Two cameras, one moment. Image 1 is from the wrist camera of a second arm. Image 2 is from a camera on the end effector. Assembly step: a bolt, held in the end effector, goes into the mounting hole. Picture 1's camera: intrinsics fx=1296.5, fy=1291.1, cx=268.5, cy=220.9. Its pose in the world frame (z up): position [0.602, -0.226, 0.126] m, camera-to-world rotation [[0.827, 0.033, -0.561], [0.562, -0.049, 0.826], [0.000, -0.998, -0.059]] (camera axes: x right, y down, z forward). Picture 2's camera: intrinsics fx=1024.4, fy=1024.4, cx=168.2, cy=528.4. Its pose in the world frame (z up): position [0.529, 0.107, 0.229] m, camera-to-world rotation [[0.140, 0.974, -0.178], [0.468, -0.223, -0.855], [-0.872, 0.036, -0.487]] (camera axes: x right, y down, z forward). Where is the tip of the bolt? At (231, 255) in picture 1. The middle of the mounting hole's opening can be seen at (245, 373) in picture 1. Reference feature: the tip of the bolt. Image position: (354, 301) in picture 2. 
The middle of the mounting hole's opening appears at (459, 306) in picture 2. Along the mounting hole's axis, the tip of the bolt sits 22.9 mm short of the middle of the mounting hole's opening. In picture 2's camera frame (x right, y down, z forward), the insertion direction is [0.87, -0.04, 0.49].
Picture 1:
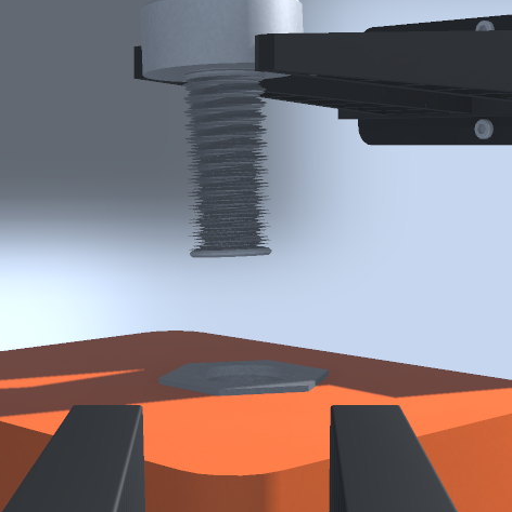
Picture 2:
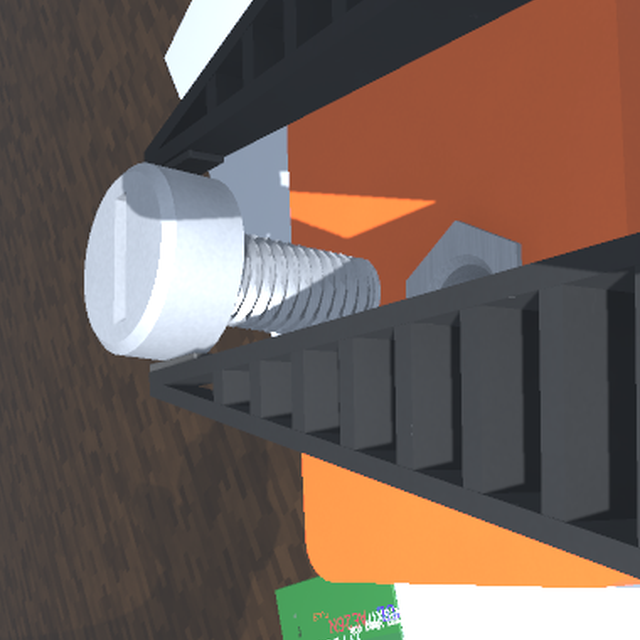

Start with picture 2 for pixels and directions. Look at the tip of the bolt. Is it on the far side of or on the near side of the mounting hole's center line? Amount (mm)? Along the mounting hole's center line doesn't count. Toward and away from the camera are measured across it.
Far side, 3.4 mm
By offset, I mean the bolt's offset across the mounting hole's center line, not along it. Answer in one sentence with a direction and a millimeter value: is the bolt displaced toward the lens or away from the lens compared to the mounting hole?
It is displaced 3.4 mm away from the lens.
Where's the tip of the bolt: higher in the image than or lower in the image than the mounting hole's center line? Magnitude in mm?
Lower, 0.8 mm
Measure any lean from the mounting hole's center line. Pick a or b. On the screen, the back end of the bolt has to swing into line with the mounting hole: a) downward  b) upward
a
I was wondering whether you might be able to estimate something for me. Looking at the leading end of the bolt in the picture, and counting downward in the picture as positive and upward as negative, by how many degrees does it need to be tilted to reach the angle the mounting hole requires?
-4.0°
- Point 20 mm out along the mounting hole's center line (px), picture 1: (245, 269)
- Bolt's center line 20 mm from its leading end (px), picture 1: (226, 150)
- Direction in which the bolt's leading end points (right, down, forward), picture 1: [0.04, 1.00, 0.00]
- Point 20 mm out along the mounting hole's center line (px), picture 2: (378, 299)
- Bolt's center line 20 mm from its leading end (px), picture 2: (265, 285)
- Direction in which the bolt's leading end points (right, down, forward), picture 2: [0.87, 0.03, 0.50]
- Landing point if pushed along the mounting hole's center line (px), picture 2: (446, 310)
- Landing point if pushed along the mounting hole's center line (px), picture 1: (231, 375)
